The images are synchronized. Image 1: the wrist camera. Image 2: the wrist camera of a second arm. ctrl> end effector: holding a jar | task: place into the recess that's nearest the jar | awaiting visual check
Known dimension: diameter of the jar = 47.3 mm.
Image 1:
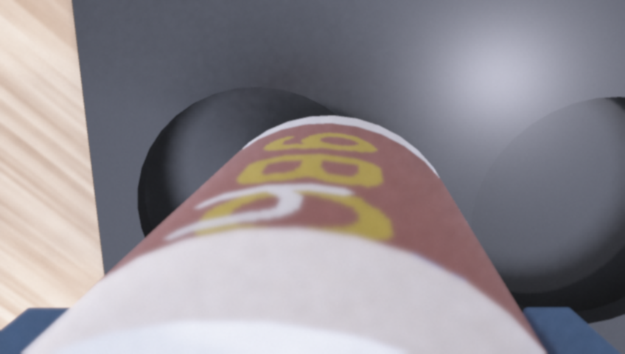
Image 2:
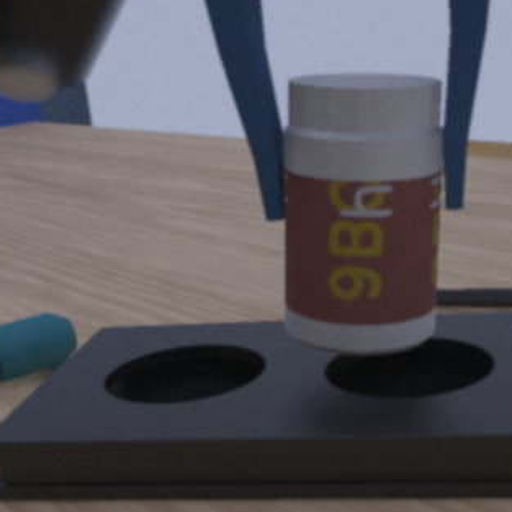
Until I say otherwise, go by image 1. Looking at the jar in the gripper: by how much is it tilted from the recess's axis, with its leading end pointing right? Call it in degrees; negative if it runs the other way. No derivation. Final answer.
5
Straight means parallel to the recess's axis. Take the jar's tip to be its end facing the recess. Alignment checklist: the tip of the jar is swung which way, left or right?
right
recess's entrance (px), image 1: x=260, y=211
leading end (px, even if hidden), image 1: x=329, y=234
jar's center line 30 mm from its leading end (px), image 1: x=315, y=326
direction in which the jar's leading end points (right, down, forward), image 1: [0.10, -0.28, 0.95]
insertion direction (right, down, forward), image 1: [0.00, -0.29, 0.96]
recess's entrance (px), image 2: x=408, y=365
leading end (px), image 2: x=359, y=330
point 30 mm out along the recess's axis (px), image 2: x=402, y=275
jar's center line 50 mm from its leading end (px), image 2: x=362, y=174
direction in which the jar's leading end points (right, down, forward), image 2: [0.00, 0.94, 0.34]
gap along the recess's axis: 12.5 mm
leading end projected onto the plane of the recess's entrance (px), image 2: x=362, y=367
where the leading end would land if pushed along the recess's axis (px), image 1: x=327, y=211
